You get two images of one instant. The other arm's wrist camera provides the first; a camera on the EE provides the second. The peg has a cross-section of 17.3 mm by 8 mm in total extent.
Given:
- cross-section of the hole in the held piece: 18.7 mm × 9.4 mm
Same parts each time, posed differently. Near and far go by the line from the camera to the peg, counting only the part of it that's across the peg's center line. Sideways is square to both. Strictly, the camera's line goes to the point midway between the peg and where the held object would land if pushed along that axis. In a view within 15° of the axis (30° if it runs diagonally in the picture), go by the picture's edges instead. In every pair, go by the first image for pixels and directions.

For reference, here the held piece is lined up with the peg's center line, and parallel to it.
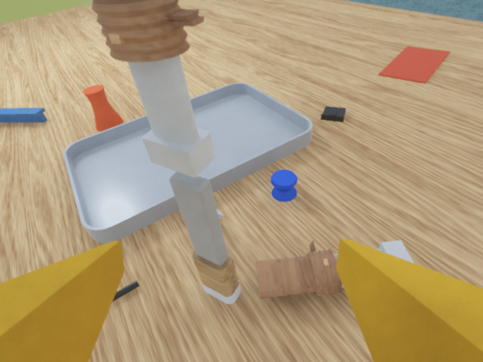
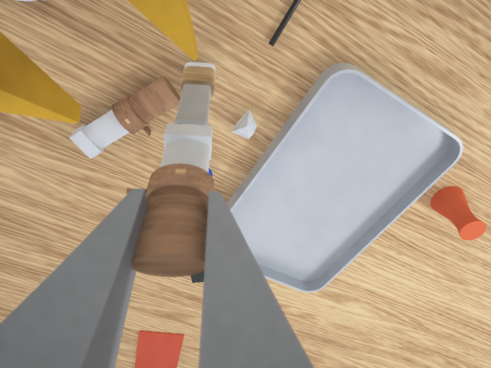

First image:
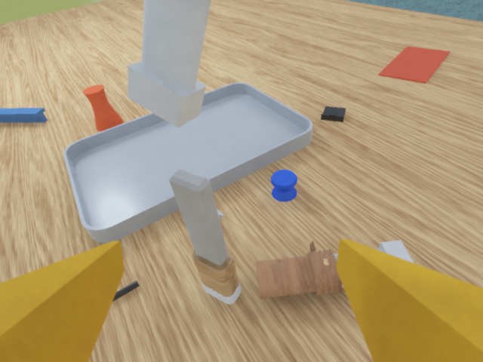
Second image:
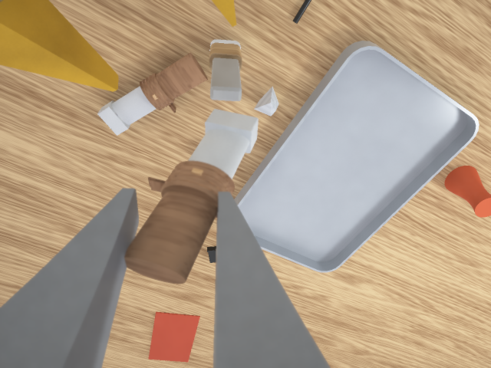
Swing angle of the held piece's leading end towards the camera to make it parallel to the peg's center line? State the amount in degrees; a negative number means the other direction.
9
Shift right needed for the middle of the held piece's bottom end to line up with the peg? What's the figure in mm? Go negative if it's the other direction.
0.8
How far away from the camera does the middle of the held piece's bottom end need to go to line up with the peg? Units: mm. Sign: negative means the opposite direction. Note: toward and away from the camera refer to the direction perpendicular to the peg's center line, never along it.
-5.6
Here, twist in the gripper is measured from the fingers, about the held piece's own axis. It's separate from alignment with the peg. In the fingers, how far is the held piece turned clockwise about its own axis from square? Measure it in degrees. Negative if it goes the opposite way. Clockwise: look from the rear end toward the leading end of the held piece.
-3
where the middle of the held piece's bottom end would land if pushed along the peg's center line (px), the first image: (184,169)
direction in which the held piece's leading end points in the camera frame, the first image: [-0.26, 0.70, 0.67]

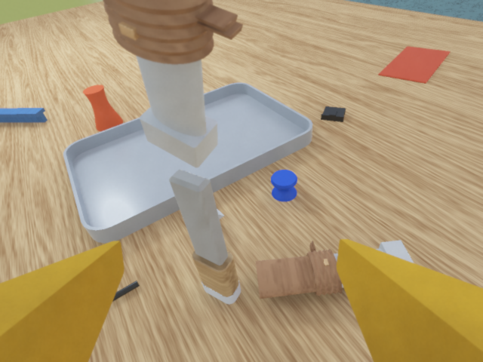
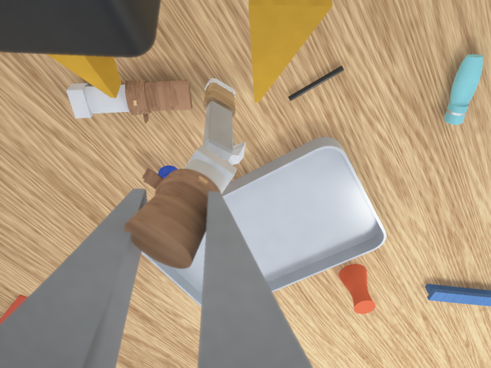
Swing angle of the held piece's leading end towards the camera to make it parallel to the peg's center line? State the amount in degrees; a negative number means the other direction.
19
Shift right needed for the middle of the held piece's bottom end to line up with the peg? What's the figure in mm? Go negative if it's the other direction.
-1.7
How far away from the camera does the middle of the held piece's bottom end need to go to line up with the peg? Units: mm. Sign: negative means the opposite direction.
2.0
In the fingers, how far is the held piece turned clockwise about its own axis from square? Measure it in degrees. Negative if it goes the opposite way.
30
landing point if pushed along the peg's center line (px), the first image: (193,179)
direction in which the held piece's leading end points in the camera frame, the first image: [-0.05, 0.52, 0.85]

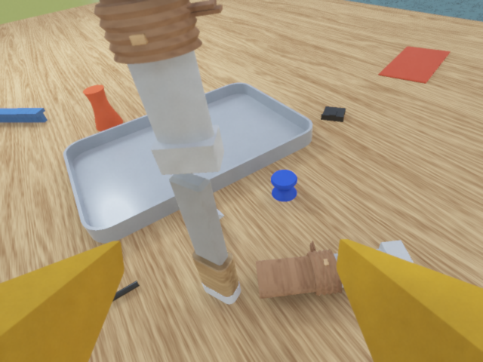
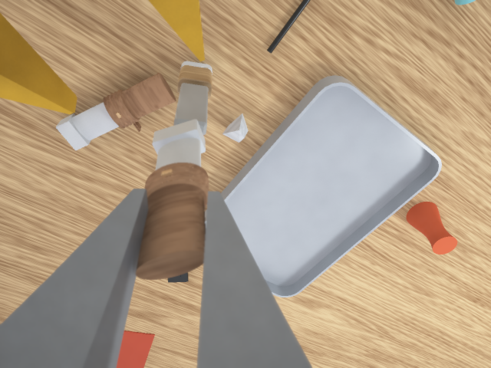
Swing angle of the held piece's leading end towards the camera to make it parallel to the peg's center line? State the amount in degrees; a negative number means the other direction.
-2
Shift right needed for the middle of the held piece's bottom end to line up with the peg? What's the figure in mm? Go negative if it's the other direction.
-3.6
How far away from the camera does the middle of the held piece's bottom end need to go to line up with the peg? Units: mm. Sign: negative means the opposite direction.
3.0
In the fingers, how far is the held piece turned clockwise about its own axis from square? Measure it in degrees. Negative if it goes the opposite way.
-20
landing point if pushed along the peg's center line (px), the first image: (198,179)
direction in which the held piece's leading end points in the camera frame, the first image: [0.15, 0.74, 0.65]

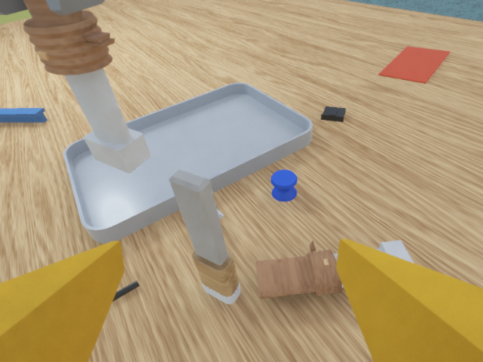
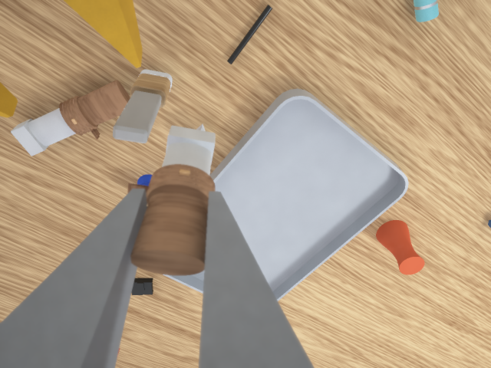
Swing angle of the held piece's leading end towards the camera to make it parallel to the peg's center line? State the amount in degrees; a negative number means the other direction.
1
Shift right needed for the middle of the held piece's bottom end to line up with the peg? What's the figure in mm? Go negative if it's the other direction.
21.8
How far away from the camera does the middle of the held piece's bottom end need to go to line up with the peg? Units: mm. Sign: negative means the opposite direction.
-23.5
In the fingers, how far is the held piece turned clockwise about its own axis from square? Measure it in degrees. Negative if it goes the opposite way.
8
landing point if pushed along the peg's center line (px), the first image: (126,164)
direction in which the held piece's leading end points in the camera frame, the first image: [0.10, 0.73, 0.68]

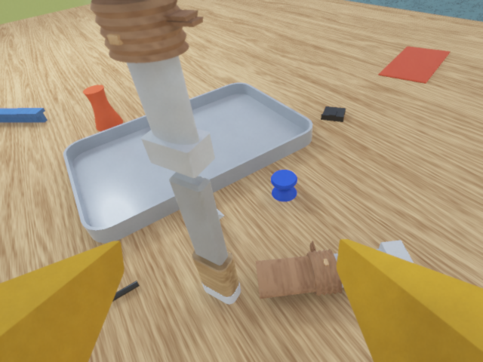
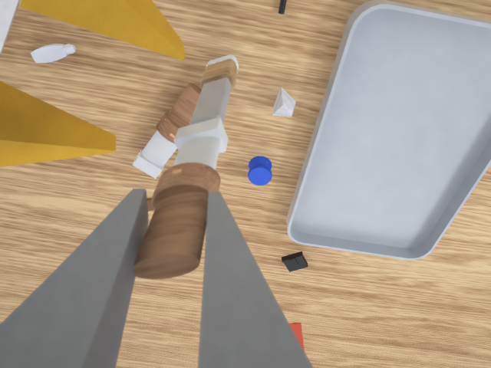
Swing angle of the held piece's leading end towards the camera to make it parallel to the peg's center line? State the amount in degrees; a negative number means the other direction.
0
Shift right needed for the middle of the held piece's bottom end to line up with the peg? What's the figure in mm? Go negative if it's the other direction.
0.2
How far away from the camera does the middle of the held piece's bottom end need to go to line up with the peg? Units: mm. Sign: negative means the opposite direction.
0.3
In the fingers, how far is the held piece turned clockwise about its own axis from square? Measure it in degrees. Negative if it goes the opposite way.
-22
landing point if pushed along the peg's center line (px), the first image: (188,177)
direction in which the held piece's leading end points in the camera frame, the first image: [0.11, 0.73, 0.67]
